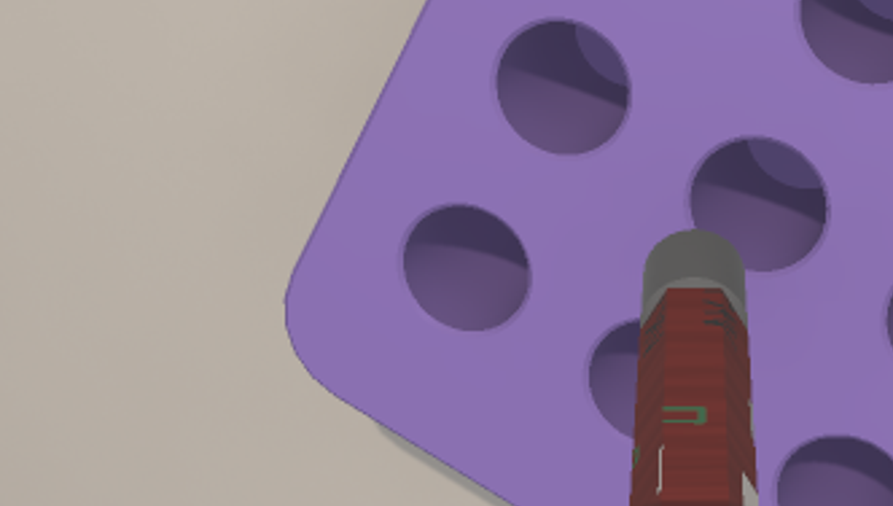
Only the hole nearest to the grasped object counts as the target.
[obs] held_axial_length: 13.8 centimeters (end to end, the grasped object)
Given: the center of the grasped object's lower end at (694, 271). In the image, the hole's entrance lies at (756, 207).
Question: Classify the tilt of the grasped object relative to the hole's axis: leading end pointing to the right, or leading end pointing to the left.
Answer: left
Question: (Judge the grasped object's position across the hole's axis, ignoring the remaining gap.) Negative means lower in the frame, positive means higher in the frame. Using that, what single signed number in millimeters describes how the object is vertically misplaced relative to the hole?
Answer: -5.4 mm
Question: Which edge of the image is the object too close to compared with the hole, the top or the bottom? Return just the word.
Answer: bottom
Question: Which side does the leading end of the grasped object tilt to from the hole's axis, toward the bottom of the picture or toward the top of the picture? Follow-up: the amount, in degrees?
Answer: 5 degrees up
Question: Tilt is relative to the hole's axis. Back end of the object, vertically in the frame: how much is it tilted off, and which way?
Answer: 5°, down
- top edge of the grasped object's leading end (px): (694, 234)
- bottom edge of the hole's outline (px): (756, 273)
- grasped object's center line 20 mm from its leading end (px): (694, 359)
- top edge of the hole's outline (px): (757, 140)
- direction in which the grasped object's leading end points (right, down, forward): [0.00, -0.34, 0.94]
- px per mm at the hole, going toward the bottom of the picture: 8.8
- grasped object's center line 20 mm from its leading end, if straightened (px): (647, 342)
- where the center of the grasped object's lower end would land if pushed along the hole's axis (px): (707, 250)
